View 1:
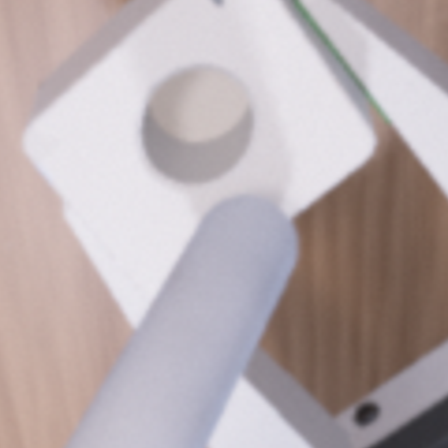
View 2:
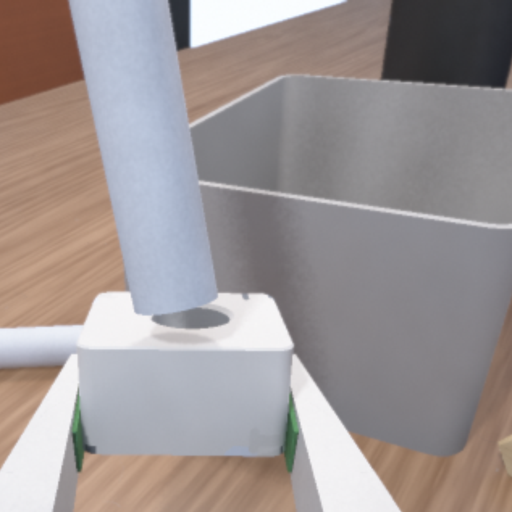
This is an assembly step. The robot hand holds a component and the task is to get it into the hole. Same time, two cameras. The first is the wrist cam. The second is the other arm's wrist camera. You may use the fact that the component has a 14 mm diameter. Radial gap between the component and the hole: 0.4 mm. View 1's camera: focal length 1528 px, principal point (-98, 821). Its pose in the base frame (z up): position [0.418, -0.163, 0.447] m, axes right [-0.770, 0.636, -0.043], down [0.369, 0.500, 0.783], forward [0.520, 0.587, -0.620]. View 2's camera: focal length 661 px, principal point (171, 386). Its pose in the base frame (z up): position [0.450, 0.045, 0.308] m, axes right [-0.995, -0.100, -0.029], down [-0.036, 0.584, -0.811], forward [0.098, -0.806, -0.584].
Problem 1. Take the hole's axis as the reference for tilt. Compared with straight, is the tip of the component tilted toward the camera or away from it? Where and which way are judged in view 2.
The tip is tilted 6° toward the camera.

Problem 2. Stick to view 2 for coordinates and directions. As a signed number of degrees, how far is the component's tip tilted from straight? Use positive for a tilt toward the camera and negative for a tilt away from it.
+6°

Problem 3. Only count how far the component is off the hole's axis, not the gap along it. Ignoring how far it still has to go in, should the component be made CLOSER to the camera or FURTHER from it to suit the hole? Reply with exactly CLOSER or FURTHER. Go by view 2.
FURTHER

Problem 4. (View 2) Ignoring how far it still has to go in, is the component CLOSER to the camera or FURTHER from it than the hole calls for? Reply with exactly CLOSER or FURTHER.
CLOSER

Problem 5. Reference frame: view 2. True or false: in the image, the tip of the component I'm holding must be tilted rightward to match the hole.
False

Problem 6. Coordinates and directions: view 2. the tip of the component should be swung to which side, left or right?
left
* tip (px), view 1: (245, 246)
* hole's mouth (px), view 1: (196, 130)
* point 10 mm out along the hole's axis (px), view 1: (194, 155)
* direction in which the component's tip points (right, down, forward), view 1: [0.37, -0.66, 0.65]
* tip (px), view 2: (176, 303)
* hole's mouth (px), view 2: (190, 314)
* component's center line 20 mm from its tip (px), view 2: (152, 178)
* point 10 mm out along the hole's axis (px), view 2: (191, 262)
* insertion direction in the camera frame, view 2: [0.00, 0.91, 0.41]
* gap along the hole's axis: 6.6 mm
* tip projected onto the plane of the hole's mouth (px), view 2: (175, 341)
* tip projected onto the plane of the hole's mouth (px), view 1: (245, 228)

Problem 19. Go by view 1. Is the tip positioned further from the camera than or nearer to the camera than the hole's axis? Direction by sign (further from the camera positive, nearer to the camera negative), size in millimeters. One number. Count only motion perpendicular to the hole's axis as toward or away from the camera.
13.4

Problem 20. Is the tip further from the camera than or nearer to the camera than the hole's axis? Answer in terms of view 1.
further
